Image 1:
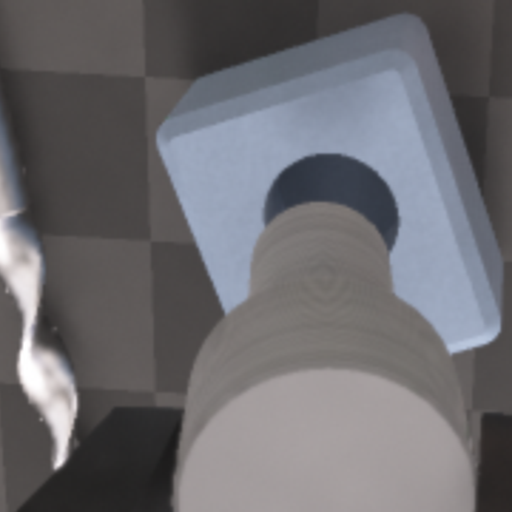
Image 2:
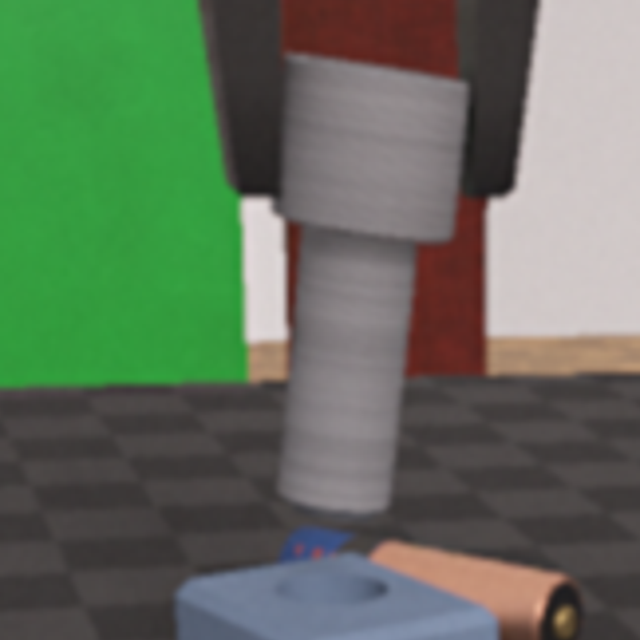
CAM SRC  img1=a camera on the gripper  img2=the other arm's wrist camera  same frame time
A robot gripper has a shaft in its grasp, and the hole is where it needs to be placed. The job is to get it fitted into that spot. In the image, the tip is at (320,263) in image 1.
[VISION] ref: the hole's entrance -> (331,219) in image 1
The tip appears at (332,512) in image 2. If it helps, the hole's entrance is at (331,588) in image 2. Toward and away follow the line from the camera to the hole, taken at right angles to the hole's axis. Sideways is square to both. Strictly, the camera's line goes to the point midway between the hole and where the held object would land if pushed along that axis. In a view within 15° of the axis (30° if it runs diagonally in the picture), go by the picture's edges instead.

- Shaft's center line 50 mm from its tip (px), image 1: (327,465)
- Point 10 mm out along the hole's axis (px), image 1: (321,248)
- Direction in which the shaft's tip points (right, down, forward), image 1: [-0.10, -0.41, 0.91]
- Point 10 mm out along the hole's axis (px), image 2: (330,517)
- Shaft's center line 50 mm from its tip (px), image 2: (371,127)
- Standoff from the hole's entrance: 11.1 mm
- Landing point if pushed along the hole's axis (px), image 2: (334,591)
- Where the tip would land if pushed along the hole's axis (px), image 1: (331,230)

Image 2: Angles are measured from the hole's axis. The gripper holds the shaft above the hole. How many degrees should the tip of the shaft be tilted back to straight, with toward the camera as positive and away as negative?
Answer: -2.1°

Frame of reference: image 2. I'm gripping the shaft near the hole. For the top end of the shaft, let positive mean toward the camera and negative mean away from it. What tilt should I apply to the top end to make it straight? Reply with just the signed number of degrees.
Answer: 2.1

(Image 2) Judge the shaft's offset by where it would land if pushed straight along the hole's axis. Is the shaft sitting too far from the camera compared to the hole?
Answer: No

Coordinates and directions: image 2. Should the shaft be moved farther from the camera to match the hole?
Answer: Yes

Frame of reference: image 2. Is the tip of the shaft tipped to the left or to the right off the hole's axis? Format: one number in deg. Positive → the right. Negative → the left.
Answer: -6.7

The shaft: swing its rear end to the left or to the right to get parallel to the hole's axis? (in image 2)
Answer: Left
